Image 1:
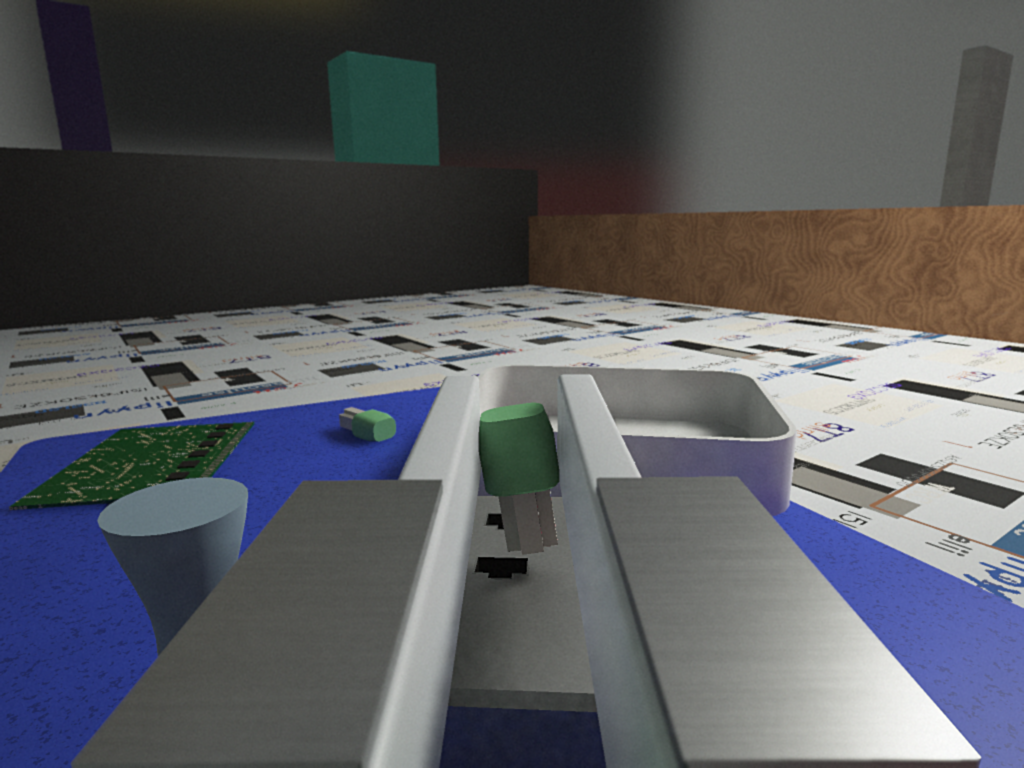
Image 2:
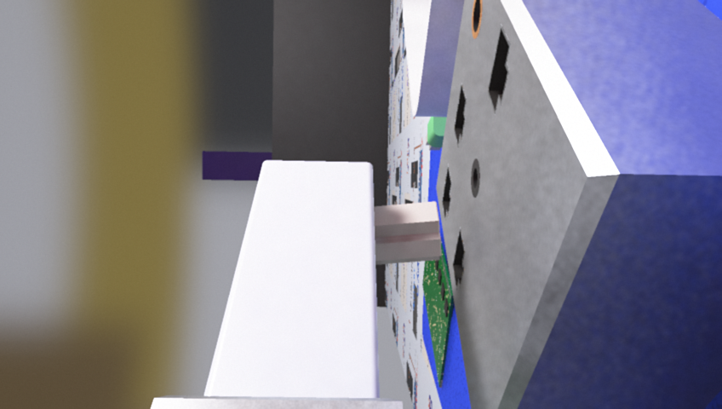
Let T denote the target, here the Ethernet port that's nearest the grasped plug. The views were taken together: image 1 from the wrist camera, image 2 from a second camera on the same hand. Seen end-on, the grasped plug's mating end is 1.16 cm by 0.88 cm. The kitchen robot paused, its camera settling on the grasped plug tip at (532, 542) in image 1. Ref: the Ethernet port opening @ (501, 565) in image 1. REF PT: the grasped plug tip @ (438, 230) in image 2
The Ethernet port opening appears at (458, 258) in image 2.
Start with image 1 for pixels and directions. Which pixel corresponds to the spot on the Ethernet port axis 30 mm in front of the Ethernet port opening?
(499, 444)

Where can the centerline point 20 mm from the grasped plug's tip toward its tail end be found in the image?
(519, 462)

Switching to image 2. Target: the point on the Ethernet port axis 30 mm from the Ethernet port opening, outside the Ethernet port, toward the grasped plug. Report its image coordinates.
(327, 256)

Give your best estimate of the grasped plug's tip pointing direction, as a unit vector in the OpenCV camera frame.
[0.99, -0.08, -0.08]

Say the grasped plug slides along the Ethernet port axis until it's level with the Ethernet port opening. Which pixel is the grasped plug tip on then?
(462, 231)

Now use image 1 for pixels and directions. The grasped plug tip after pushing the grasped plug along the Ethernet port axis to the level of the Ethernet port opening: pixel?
(532, 562)

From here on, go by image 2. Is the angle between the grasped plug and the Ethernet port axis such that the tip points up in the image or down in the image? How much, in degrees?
5° up

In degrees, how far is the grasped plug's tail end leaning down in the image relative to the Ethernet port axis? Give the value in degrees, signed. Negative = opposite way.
5

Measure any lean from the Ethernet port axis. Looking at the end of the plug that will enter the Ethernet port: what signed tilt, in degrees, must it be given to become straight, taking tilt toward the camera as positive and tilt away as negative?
-6°

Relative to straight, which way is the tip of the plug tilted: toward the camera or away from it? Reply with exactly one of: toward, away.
toward

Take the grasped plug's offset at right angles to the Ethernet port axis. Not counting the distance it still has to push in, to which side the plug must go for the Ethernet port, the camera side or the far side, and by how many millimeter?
To the far side, 4.0 mm.

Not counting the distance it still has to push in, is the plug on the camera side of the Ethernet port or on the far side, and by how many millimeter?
On the camera side, 4.0 mm.

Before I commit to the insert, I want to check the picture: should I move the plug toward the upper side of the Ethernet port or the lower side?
Move it toward the lower side in the picture.

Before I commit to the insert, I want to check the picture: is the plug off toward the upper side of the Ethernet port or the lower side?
It's off toward the upper side in the picture.

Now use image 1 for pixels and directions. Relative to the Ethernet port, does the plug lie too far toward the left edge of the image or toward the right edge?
It lies too far toward the right edge.
